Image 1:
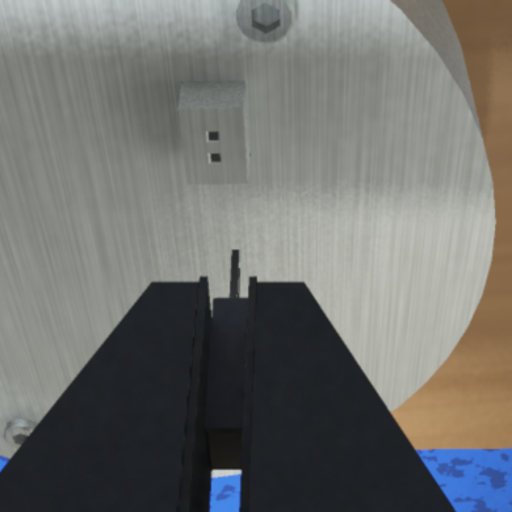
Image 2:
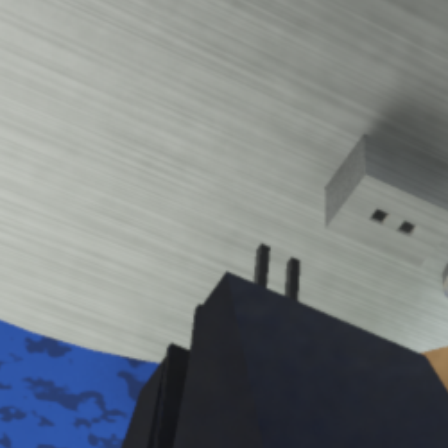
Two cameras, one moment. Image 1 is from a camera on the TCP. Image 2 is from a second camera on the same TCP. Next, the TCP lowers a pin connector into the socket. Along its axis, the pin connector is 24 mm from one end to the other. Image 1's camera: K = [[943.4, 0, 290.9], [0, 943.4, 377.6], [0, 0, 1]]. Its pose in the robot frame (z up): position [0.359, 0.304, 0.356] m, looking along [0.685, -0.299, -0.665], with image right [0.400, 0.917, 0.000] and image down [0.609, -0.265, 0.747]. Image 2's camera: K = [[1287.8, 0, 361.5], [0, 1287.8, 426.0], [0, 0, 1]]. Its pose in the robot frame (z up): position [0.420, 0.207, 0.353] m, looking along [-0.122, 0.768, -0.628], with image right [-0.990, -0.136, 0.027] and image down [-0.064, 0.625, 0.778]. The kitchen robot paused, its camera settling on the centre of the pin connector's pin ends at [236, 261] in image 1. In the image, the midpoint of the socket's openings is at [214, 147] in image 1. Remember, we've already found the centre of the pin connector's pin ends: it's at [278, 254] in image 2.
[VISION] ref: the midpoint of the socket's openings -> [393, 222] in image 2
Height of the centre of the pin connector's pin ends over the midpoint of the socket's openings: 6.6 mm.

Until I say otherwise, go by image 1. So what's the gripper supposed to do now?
Tilt the pin connector's rear end 2° toward the viewer, pivoting on its tip. Move the pin connector 0.0031 m to the left and 0.0088 m toward the viewer. Then slide it straight in.
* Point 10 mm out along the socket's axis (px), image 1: [208, 211]
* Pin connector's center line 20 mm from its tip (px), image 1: [228, 418]
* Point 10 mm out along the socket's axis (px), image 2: [399, 314]
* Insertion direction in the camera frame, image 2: [-0.03, -0.78, 0.63]
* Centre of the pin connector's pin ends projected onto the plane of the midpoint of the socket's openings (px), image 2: [279, 195]
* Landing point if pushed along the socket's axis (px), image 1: [238, 220]

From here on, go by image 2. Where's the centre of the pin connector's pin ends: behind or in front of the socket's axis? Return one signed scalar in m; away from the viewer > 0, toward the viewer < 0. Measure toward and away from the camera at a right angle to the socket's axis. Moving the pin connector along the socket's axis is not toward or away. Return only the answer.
-0.0030

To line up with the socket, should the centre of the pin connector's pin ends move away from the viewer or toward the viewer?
Away
